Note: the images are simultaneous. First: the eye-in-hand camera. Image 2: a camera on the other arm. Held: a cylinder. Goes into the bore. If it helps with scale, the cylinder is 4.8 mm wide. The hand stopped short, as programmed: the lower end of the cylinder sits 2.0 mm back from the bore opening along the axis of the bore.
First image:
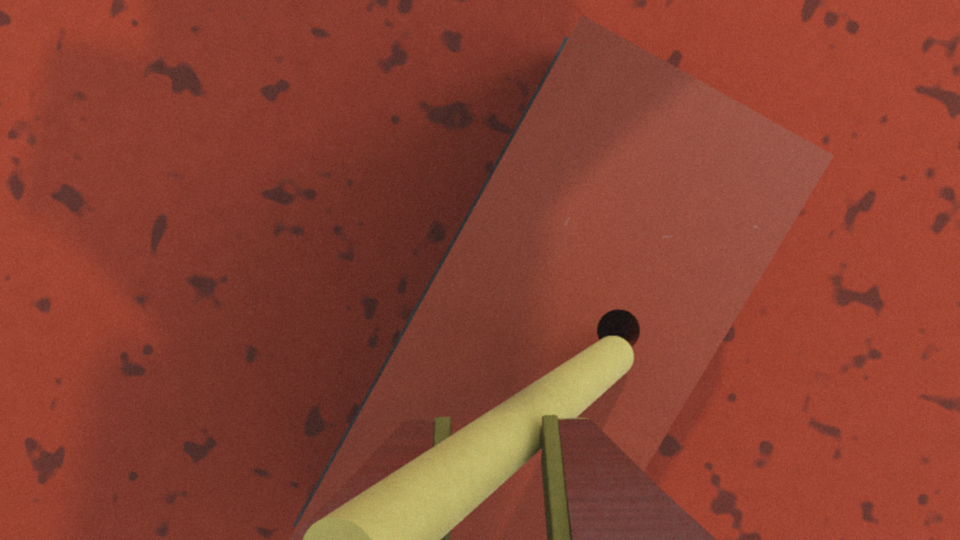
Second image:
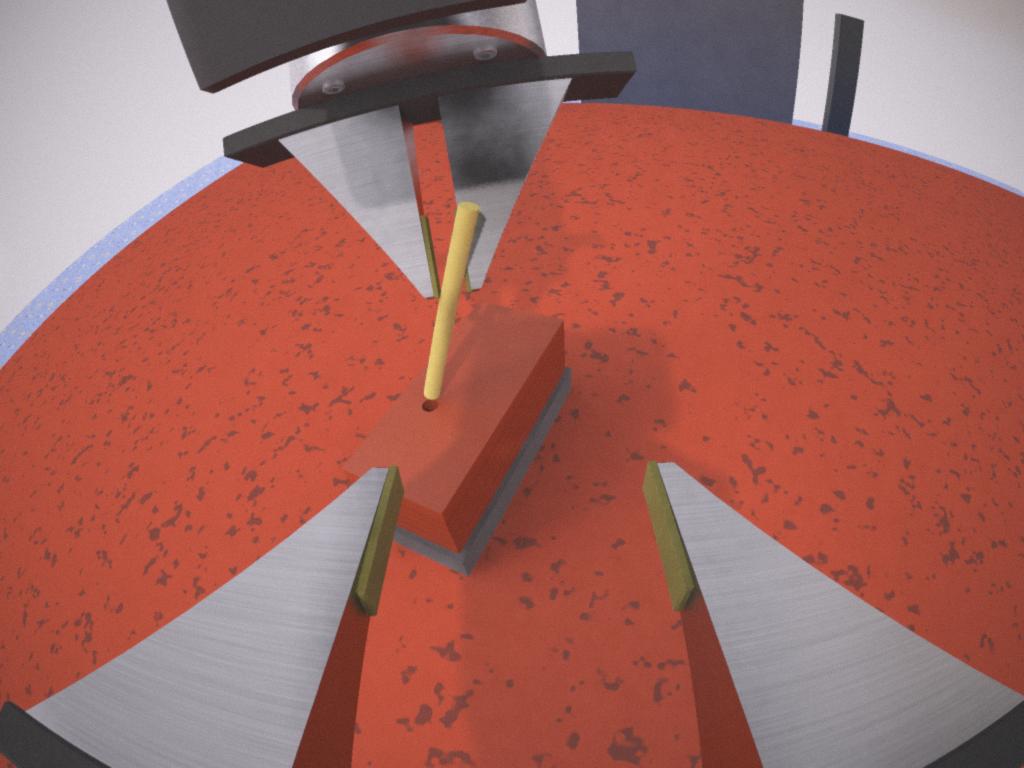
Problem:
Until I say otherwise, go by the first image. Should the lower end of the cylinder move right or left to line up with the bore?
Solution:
Right
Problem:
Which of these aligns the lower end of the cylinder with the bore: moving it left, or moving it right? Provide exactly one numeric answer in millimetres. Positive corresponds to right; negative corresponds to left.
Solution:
0.8
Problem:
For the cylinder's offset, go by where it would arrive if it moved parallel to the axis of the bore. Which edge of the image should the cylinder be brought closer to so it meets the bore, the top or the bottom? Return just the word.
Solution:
top
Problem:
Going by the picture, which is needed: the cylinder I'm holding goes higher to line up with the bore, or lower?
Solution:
higher
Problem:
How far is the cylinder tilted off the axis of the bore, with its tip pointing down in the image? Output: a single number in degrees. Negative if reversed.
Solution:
-1
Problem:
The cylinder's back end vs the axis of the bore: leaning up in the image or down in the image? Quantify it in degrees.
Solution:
1° down
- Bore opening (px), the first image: [618, 330]
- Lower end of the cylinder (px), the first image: [613, 356]
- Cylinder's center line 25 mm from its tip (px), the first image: [548, 405]
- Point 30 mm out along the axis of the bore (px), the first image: [659, 382]
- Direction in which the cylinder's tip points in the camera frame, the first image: [0.38, -0.08, 0.92]
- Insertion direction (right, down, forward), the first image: [0.06, -0.08, 1.00]
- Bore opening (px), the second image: [430, 405]
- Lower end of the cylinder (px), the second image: [431, 393]
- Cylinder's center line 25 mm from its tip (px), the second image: [443, 327]
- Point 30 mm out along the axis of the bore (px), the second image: [405, 325]
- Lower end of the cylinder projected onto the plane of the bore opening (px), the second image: [433, 398]
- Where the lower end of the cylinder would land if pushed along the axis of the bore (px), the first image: [611, 353]
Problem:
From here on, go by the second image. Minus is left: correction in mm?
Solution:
-1.5 mm
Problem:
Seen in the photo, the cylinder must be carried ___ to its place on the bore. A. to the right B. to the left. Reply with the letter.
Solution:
B
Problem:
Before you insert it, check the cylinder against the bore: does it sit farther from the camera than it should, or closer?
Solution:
Farther
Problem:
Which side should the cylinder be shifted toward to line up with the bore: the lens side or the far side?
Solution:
the lens side
